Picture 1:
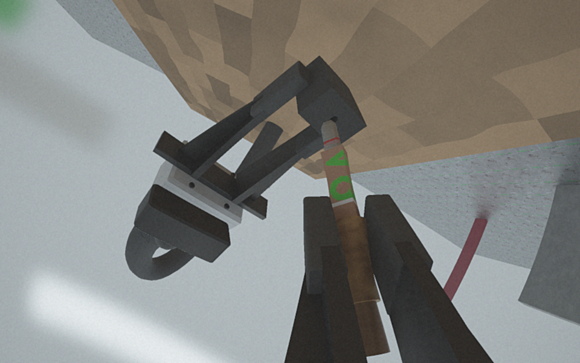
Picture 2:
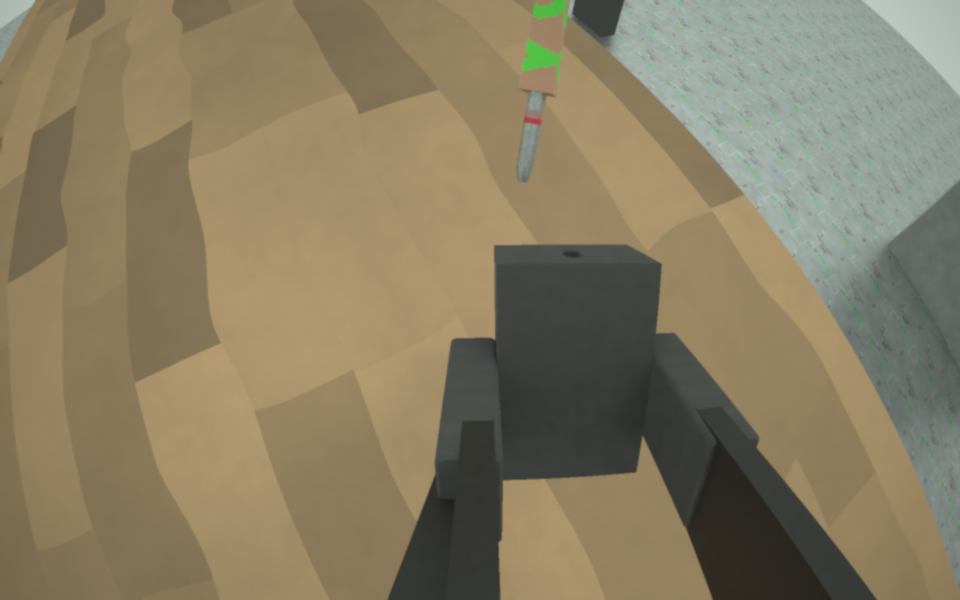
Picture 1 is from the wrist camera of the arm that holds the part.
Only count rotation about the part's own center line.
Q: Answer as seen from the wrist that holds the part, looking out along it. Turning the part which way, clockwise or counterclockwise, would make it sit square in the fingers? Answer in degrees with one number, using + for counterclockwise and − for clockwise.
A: -27
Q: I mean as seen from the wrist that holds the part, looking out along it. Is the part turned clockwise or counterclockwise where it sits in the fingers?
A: counterclockwise
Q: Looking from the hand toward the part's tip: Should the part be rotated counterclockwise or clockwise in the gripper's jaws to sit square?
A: clockwise
